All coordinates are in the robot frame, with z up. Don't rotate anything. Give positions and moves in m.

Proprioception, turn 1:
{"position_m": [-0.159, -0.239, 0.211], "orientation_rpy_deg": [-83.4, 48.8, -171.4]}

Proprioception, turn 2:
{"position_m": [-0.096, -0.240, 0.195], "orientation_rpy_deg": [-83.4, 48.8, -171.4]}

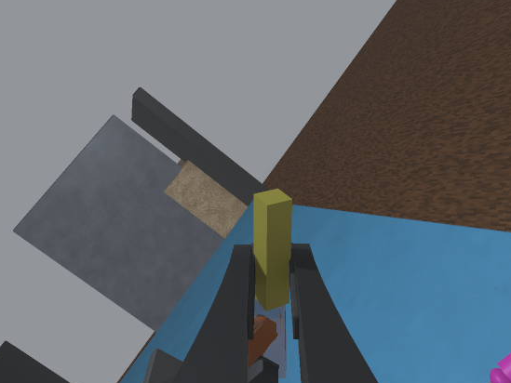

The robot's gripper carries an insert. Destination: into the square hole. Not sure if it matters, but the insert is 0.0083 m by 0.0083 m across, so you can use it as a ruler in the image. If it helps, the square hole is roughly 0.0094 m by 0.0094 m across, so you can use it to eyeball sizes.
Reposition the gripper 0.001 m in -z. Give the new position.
[-0.096, -0.240, 0.194]
